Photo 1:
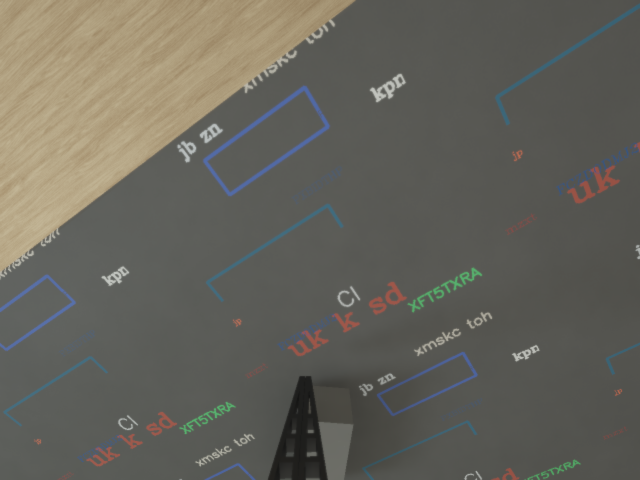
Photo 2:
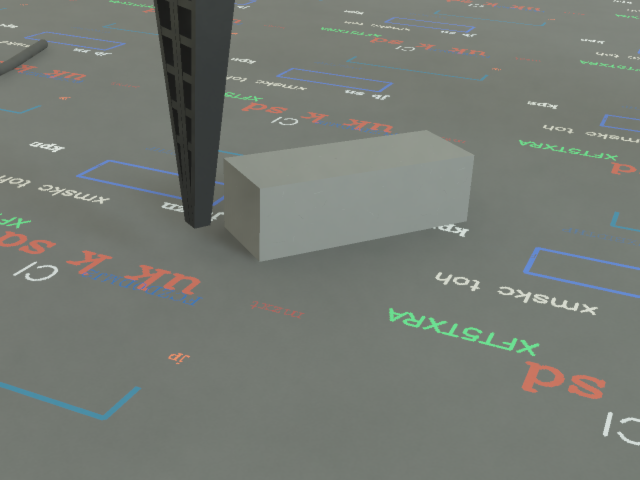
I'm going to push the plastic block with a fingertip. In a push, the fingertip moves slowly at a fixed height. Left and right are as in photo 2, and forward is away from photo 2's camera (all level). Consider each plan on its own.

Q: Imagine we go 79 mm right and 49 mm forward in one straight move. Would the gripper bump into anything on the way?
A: Yes.

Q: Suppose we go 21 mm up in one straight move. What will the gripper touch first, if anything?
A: Nothing

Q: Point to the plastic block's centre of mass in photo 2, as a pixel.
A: (349, 190)

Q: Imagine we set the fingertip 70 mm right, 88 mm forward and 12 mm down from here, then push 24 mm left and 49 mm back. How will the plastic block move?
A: It slides, and turns clockwise by about 20° (seen from above).

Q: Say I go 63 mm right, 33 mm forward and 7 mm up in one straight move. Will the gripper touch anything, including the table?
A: Yes.

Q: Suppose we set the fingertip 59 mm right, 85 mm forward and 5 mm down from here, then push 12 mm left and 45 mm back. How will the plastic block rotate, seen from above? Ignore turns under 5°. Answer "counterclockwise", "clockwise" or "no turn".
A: clockwise

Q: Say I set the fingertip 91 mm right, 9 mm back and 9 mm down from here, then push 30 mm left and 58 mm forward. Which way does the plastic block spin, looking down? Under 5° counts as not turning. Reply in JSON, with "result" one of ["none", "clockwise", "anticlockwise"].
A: {"result": "anticlockwise"}

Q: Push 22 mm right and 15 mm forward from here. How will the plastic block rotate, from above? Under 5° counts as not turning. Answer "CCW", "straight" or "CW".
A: straight

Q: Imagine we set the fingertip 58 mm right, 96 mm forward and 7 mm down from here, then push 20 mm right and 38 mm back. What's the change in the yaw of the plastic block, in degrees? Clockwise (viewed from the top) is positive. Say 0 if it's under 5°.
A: 18

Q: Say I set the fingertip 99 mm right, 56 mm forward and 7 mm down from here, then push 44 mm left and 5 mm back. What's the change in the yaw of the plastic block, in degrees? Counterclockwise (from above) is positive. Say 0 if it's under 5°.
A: 11
